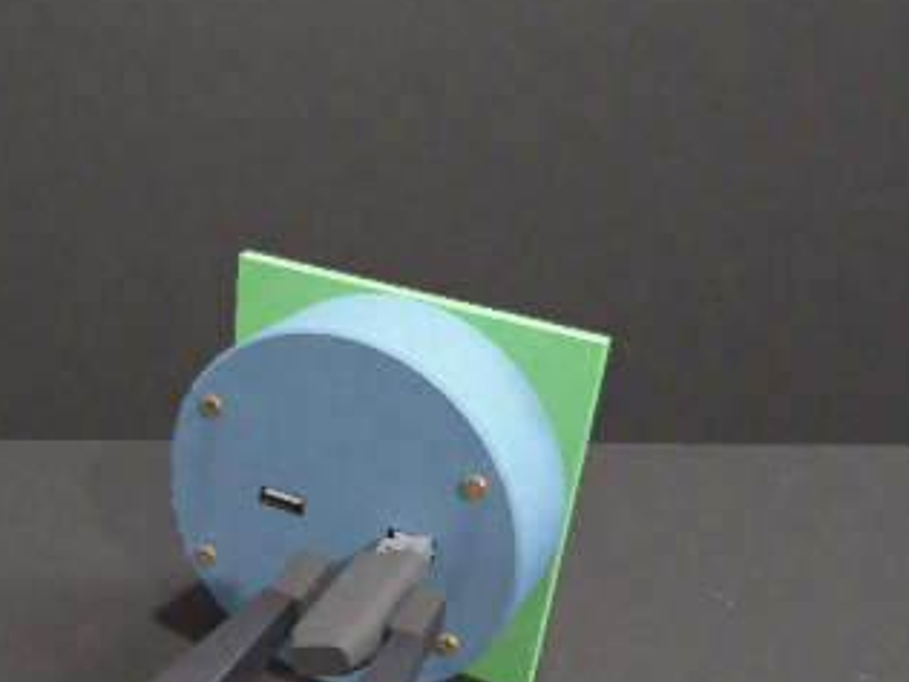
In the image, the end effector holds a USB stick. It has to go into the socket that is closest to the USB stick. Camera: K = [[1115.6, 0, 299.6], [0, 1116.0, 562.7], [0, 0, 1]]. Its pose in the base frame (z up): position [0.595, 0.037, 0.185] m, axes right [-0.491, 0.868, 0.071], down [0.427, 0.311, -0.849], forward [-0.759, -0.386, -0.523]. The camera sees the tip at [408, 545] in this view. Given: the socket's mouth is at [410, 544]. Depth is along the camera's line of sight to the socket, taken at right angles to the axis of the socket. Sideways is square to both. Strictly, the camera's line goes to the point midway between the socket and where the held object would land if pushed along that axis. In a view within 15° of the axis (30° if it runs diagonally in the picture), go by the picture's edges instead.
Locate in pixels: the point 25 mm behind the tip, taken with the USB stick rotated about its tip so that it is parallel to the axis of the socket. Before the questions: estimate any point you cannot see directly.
[360, 593]

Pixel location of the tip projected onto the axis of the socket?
[408, 546]

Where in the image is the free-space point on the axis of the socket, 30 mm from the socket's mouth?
[352, 602]

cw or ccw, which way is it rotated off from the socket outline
ccw

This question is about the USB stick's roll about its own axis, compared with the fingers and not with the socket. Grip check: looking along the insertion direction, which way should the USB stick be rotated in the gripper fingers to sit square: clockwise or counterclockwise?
Clockwise

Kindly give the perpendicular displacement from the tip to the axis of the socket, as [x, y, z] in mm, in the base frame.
[0.0, 0.0, 0.0]

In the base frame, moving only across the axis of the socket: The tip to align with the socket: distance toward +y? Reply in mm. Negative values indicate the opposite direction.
0.0

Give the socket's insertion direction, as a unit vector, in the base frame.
[-1.00, 0.00, 0.00]

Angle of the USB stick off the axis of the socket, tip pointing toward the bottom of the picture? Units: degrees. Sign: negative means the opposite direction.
-4

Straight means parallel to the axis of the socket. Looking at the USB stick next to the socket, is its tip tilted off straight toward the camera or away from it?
Its tip is tilted off away from the camera.

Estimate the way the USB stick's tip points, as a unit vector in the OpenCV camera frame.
[0.41, -0.44, 0.80]

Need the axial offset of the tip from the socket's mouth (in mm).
1.1

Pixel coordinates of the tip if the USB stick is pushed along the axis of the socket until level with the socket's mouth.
[410, 544]

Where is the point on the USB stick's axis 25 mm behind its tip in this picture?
[370, 595]
